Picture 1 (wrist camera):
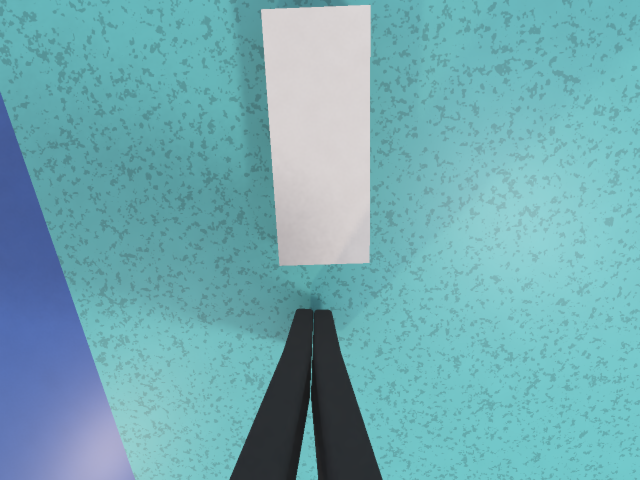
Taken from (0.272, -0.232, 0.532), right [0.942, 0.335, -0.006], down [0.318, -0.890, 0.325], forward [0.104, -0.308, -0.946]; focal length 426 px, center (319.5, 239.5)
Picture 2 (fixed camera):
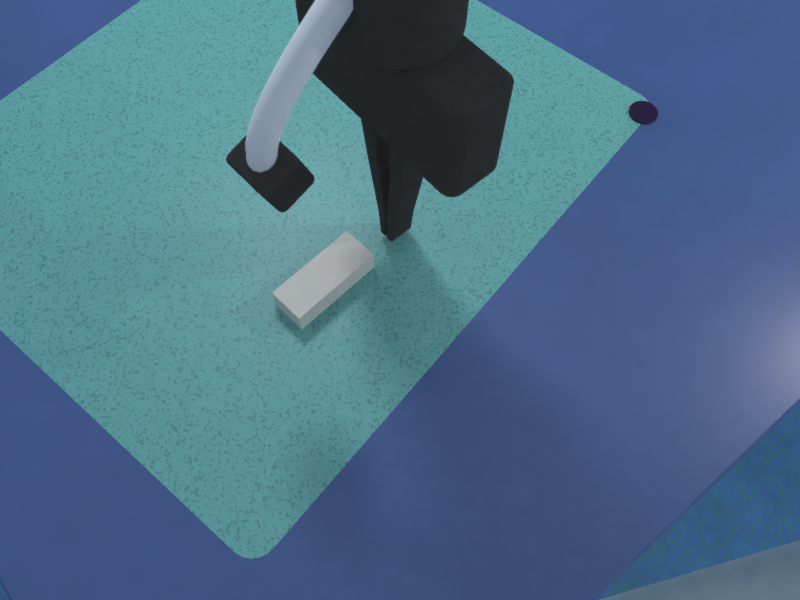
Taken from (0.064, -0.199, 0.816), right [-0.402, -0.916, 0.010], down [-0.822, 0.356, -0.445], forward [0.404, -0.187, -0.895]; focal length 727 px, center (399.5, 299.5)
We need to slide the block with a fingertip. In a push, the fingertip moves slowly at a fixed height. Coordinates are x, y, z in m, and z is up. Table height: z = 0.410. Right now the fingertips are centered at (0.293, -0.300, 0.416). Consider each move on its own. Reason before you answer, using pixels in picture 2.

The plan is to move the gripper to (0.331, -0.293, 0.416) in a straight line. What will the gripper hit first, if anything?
Path of the gripper's tip: (395, 229) to (363, 188)
Height above the table: 0.006 m to 0.006 m
Nothing is in the way.
Answer: Nothing

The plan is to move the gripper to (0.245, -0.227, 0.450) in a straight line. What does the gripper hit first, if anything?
Path of the gripper's tip: (395, 229) to (310, 307)
Height above the table: 0.006 m to 0.040 m
After 0.021 m, a finger hits the block at (373, 254).
Answer: The block
